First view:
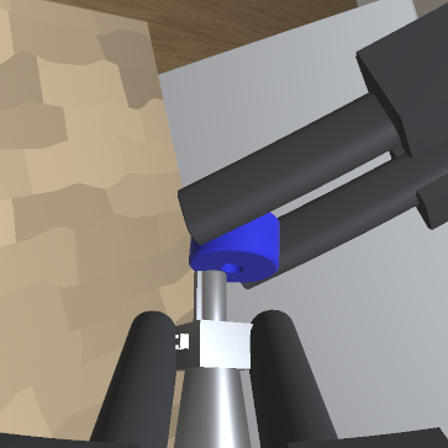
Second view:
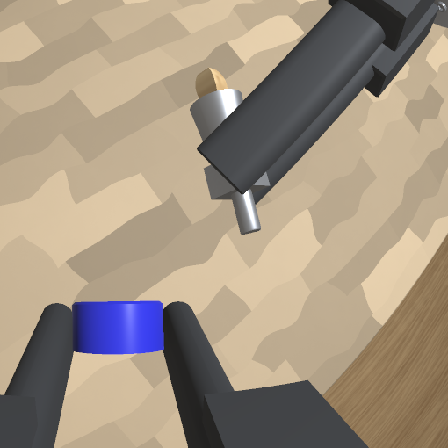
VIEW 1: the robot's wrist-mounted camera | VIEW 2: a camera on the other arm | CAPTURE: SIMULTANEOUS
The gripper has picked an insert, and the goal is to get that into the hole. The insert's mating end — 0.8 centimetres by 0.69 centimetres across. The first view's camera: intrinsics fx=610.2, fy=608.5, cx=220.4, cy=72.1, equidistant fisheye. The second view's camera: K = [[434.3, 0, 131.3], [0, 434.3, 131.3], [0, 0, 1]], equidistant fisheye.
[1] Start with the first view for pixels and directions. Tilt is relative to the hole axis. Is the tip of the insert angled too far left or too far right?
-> Too far left
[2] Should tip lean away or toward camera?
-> away
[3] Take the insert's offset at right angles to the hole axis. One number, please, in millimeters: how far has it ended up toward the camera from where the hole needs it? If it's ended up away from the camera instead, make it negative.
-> +45 mm
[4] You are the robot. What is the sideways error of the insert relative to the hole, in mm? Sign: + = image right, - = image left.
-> -6 mm
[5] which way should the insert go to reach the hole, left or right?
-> right
